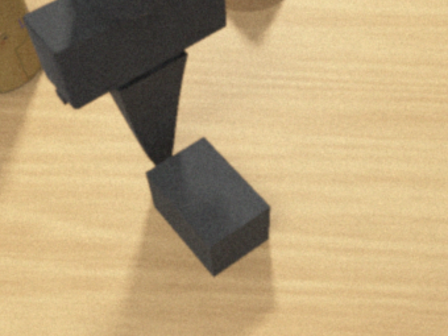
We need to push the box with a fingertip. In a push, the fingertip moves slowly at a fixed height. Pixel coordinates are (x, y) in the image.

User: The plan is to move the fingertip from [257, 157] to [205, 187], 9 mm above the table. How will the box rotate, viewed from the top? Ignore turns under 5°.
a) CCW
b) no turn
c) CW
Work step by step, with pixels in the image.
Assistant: In the image, it goes mostly left.
The center of mass is at [208, 206]. Projected to the push's height, it's at [210, 216].
The push's line passes above the center of mass.
Pushing left, above the center of mass, turns it counterclockwise.
Answer: a
